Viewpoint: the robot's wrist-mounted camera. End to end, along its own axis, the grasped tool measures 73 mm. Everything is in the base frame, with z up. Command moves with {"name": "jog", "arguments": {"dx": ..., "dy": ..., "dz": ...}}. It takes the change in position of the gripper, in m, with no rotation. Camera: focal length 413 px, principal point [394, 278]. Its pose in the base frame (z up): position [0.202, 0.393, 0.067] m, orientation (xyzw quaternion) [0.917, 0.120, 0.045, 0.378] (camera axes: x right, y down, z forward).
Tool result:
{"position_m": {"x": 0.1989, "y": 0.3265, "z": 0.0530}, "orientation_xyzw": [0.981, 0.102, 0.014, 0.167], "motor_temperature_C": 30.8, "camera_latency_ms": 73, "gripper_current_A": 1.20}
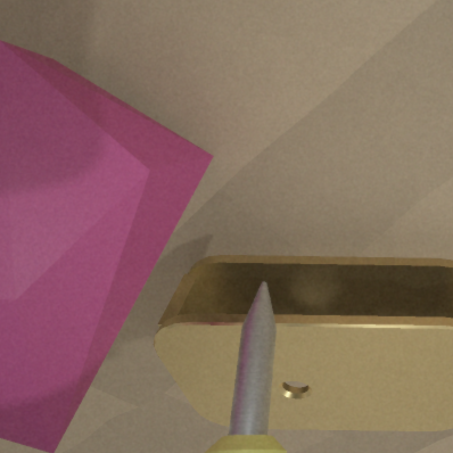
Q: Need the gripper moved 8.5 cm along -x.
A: {"name": "jog", "arguments": {"dx": -0.0850, "dy": 0.0000, "dz": 0.0000}}
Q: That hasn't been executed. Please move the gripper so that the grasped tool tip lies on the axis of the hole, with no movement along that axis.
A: {"name": "jog", "arguments": {"dx": 0.0080, "dy": -0.0337, "dz": 0.0000}}
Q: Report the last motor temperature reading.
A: 30.8 C
